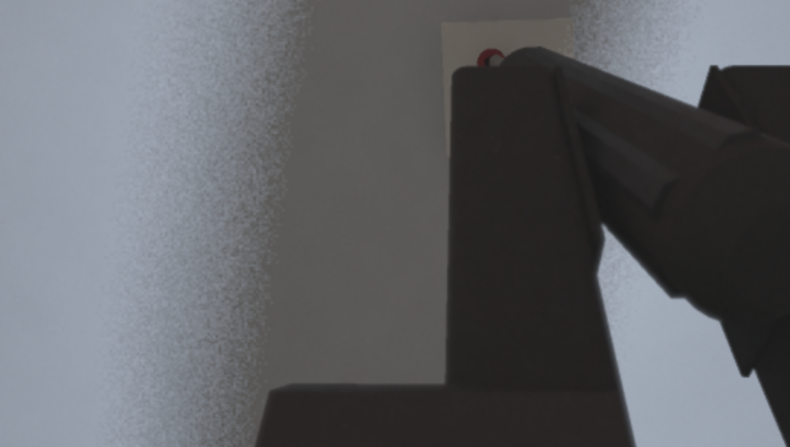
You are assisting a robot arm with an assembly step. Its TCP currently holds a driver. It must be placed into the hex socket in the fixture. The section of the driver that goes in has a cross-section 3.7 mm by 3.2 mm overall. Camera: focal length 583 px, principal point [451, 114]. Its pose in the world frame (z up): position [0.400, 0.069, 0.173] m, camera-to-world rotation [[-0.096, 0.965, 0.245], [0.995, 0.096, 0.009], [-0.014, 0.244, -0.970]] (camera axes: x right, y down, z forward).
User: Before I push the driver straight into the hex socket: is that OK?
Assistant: Not yet. Tilt the driver's tail end 7 degrees to the left, pivoting on its tip. Shift the driver 1.0 mm to the left and 0.8 mm toward the bottom of the picture. Then push it straight in.
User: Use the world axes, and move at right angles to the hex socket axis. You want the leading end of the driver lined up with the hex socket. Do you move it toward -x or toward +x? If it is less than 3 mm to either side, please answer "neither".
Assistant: neither
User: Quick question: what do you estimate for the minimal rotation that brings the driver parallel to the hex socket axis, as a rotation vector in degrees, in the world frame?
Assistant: [7, 2, 0]
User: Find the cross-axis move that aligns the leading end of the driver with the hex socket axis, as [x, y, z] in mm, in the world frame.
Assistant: [0.9, -0.9, 0.0]
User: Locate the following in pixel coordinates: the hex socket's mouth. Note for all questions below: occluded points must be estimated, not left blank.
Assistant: [491, 63]
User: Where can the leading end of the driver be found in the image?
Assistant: [496, 61]
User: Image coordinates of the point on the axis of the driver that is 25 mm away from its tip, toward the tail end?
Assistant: [518, 76]
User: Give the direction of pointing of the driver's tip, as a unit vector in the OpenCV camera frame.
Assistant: [-0.11, -0.22, 0.97]
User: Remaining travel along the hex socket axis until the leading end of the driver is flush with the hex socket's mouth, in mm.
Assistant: Unclear when looking along the axis: probably 0 to 9 mm. A look from the side would settle it.
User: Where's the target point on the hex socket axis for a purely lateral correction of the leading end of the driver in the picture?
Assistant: [492, 64]
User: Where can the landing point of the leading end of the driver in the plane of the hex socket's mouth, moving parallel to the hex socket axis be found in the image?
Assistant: [495, 60]
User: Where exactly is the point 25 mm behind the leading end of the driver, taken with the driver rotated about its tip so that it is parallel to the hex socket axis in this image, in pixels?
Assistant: [503, 79]
